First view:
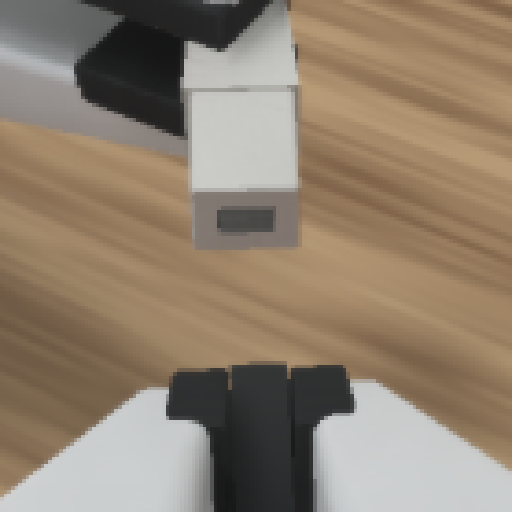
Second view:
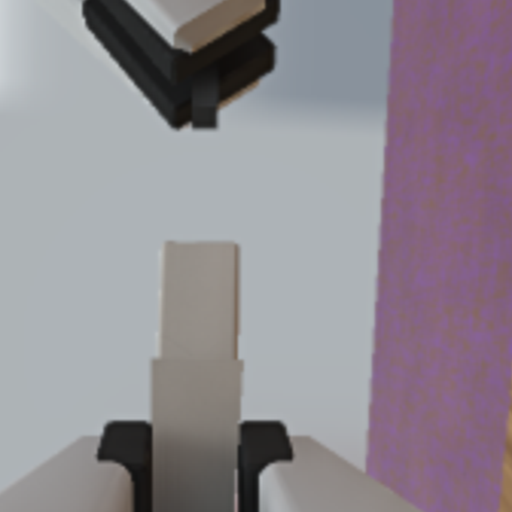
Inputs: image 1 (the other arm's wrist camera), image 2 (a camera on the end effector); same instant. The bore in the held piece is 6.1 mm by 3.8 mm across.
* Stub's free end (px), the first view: [259, 374]
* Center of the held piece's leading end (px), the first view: [245, 220]
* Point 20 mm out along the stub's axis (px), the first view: [254, 237]
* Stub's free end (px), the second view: [205, 117]
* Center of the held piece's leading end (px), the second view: [200, 263]
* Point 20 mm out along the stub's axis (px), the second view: [205, 252]
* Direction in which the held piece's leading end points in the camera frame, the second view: [0.02, -0.91, 0.40]
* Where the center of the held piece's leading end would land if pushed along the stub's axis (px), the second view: [200, 113]
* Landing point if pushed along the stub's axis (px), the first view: [250, 370]
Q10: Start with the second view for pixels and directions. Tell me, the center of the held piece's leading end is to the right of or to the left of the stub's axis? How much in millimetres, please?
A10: 1 mm left
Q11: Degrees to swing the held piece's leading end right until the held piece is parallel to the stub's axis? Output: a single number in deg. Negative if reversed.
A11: -1
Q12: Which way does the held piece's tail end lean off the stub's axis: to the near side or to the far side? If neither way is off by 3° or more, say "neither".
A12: neither
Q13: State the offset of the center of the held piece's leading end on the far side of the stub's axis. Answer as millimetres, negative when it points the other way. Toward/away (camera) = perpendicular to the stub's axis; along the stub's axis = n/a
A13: -1
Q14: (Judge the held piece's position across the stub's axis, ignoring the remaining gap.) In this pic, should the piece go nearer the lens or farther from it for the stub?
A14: Farther
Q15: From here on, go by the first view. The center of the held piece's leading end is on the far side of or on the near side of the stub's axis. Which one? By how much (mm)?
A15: 1 mm to the near side
